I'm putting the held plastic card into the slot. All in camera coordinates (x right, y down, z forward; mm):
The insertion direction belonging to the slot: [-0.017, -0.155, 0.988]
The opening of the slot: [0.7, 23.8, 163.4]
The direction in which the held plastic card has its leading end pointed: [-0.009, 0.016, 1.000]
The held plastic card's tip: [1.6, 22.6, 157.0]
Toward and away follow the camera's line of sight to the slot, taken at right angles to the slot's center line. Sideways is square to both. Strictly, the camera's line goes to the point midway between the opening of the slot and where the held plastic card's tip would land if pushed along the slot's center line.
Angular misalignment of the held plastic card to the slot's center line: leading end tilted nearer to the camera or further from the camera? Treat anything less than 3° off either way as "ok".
Further
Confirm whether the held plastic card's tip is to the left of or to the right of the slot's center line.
Right
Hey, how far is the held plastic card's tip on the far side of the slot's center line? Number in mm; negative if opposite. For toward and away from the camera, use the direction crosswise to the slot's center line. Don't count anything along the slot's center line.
-2.2
